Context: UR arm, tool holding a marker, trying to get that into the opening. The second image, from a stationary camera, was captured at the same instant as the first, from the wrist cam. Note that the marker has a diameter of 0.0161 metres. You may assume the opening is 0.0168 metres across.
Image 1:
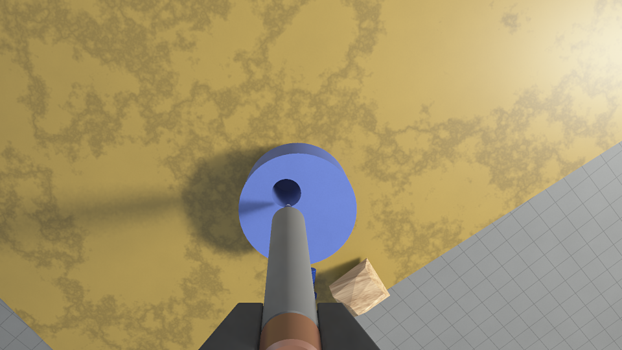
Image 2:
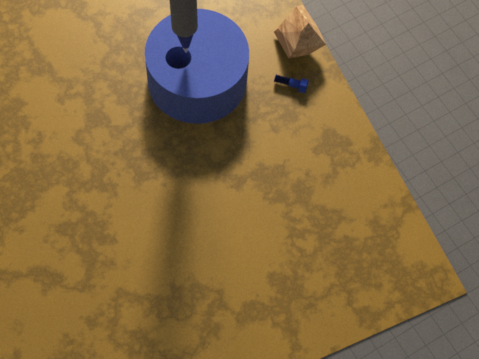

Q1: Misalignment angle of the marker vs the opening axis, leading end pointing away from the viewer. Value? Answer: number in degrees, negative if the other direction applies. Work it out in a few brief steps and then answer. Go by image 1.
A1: Leading end at [288, 205]
50 mm back along its center line: [288, 239]
If it were straight, that would be at [286, 241]
The difference has a component of 2.3 px toward the viewer
At about 2.13 px/mm, that's 2.3 / 2.13 = 1.1 mm
Its rear end leans asin(1.1 / 50) = 1° that way, so its leading end points away from the viewer
So: +1

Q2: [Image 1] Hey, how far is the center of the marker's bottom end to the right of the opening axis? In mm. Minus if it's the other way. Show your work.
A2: Leading end at [288, 205], opening at [286, 193]
Gap along the axis ≈ 7.3 mm
Pushed straight in, it lands at [288, 201]
Its miss has a component of 2.2 px to the right
Scale that way ≈ 1.76 px/mm
Offset = 2.2 / 1.76 = 1.2 mm
So: +1.2

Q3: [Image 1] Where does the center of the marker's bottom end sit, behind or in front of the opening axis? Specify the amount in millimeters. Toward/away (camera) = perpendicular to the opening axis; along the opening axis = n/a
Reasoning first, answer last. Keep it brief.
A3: Image 1: leading end at [288, 205], opening at [286, 193]
Image 2: leading end at [186, 51], opening at [178, 57]
Let g be the gap along the axis, d the offset away from image 1's camera, and s the offset to the right in image 1
s ≈ 1.2 mm
In image 1 it looks 6.8 mm out along the axis: 0.29 g + 0.96 d - 0.01 s = 6.8
In image 2 it looks 3.6 mm out along the axis: 0.53 g - 0.26 d + 0.81 s = 3.6
Solving: g = 7.4 mm, d = 4.9 mm
So: 4.9 mm behind

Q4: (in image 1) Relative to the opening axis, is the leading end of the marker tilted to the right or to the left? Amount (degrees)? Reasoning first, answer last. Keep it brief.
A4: Leading end at [288, 205]
50 mm back along its center line: [288, 239]
If it were straight, that would be at [286, 241]
The difference has a component of 1.9 px to the right
At about 2.29 px/mm, that's 1.9 / 2.29 = 0.8 mm
Its rear end leans asin(0.8 / 50) = 1° that way, so its leading end points to the left
So: 1° left
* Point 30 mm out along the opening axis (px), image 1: [285, 210]
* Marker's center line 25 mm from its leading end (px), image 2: [184, 29]
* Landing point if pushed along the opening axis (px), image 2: [186, 57]

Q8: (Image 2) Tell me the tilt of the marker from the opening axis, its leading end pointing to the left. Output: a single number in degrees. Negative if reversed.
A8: -1
